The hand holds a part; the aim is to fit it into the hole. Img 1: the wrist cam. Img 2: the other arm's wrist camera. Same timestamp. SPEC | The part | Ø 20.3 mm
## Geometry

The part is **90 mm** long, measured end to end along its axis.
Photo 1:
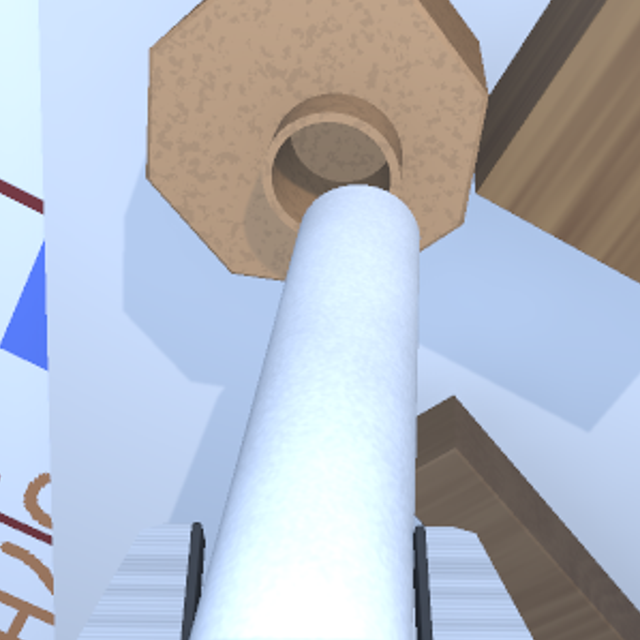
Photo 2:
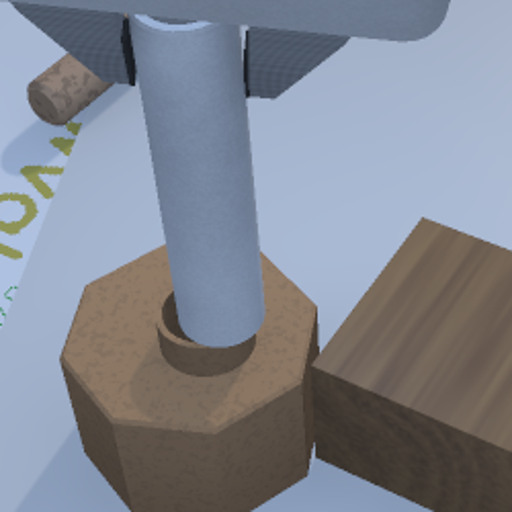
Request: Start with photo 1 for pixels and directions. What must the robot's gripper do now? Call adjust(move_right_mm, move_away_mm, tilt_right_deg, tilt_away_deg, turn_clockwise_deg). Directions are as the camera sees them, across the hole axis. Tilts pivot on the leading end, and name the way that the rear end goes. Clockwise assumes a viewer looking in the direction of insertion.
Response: adjust(-6.9, -6.5, -1, -2, 0)
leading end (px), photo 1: (359, 240)
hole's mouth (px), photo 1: (330, 179)
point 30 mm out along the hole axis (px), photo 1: (309, 257)
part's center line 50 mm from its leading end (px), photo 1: (331, 435)
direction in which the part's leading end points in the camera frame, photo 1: [0.10, -0.47, 0.88]
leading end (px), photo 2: (221, 313)
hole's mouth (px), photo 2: (204, 310)
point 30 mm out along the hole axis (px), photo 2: (191, 221)
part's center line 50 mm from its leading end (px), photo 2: (201, 157)
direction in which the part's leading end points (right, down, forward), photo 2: [0.02, 0.62, 0.79]
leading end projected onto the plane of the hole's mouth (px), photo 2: (224, 334)
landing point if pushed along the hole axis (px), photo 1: (362, 221)
